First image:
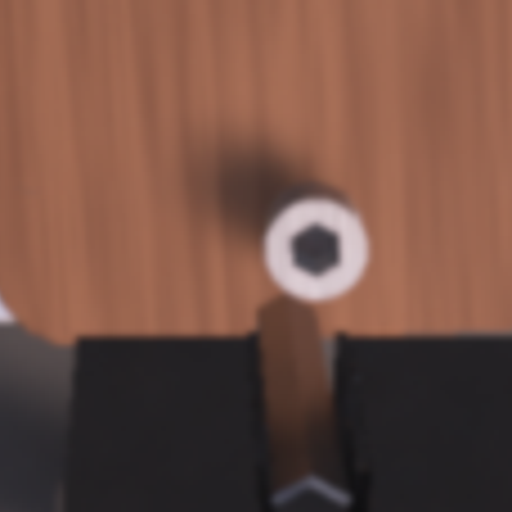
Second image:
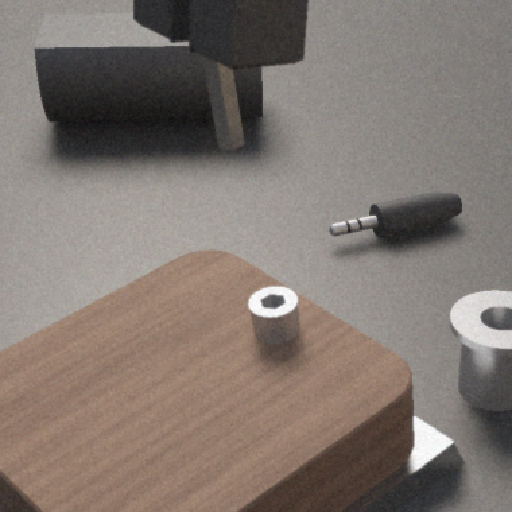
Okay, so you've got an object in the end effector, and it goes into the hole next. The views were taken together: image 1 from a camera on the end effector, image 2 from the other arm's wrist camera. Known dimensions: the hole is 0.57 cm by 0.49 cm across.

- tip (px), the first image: (285, 323)
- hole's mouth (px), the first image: (316, 250)
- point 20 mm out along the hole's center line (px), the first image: (326, 318)
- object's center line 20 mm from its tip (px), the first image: (298, 425)
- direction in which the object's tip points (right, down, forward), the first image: [0.03, -0.13, 0.99]
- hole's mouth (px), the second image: (273, 301)
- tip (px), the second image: (231, 143)
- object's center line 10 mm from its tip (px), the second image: (222, 90)
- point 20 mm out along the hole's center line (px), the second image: (260, 217)
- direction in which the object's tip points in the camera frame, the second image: [0.04, 0.76, 0.65]
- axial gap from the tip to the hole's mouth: 39.9 mm
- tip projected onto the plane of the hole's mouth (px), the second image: (260, 324)
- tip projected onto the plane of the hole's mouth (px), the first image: (273, 185)
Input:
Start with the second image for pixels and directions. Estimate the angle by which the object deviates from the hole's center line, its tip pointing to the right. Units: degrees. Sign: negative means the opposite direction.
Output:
1
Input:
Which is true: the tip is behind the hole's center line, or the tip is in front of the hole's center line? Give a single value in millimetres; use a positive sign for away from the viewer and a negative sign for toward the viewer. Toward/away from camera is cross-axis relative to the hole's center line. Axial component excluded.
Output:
-6.8
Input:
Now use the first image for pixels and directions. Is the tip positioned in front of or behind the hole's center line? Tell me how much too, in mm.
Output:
6.8 mm in front
